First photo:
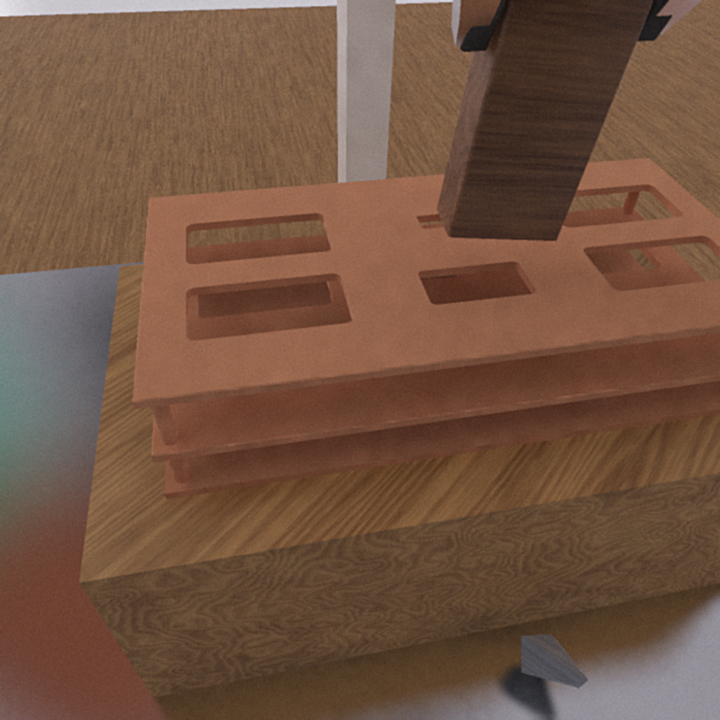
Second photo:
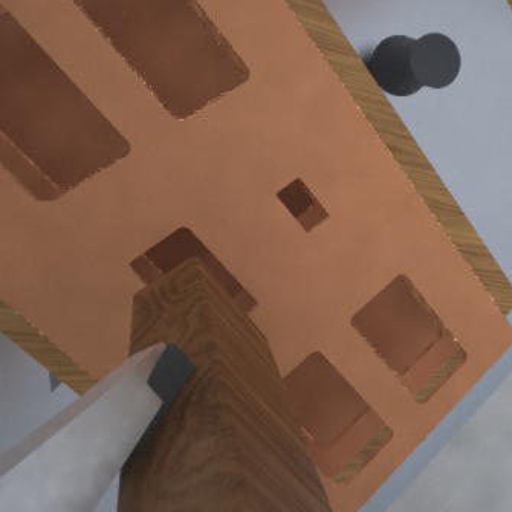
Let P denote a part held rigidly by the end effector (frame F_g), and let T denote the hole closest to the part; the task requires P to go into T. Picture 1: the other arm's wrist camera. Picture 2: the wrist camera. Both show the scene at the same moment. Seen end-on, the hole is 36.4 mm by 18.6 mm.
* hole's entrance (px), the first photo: [476, 282]
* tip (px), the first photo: [496, 223]
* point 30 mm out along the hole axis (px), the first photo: [491, 201]
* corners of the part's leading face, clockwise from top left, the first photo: [435, 207], [539, 211], [558, 241], [448, 237]
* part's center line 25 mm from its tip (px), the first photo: [520, 147]
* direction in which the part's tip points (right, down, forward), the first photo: [-0.12, 0.72, 0.69]
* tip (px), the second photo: [204, 320]
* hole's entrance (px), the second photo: [197, 286]
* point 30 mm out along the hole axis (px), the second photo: [199, 323]
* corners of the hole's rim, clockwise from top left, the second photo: [125, 265], [184, 223], [260, 305], [209, 347]
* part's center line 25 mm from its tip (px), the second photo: [213, 368]
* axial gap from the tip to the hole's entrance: 22.3 mm
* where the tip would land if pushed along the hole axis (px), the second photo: [202, 293]
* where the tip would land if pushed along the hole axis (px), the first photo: [484, 281]

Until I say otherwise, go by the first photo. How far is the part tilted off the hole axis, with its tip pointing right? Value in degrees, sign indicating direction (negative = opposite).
-6

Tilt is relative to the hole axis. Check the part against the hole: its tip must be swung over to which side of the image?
Right

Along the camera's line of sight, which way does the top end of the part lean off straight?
Away from the camera

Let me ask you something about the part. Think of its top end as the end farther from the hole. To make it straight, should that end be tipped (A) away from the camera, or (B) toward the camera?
B

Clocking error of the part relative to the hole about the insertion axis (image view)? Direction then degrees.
CW 4 deg

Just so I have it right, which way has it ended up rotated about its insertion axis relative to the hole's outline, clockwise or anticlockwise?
Clockwise

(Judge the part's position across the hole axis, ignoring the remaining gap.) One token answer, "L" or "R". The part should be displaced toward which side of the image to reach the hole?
L

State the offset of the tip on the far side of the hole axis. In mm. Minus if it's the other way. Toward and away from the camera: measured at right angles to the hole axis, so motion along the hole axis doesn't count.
1.0

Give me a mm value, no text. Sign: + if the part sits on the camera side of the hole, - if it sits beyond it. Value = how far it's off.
-1.0

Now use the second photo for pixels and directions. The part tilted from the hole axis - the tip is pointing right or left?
left

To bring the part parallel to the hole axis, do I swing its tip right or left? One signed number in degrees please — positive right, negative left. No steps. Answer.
2

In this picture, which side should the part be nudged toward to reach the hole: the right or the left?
It should be nudged toward the left.
